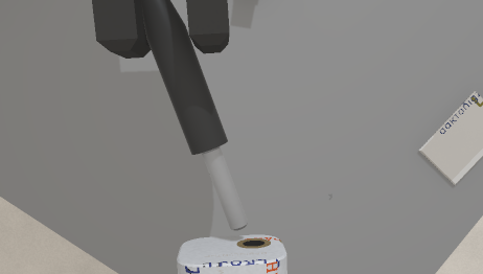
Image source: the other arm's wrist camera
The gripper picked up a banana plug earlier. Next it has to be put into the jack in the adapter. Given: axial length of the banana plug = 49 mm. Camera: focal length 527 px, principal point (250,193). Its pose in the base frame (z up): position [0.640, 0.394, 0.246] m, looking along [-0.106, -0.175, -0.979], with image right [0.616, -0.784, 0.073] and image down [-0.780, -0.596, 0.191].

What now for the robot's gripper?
Swing the banana plug's tail end 17° right and 2° farther from the camera, pivoting on its leading end. Move the banana plug 0.3 cm right and 0.3 cm closer to the camera. Then push it straight in.

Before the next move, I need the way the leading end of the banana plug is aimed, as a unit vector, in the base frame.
[-0.53, -0.85, -0.02]

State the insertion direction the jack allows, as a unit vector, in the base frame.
[-0.76, -0.65, 0.00]

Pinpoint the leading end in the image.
(240,227)

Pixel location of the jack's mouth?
(253,243)

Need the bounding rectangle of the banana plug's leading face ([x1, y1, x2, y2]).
[233, 224, 246, 230]

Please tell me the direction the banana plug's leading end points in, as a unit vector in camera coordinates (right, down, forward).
[0.34, 0.91, 0.22]

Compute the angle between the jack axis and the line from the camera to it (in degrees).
74°

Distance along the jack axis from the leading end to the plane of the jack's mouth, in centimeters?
0.3 cm

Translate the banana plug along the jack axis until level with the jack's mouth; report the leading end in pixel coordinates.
(240,240)

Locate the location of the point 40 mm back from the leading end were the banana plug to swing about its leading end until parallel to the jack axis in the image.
(231,29)
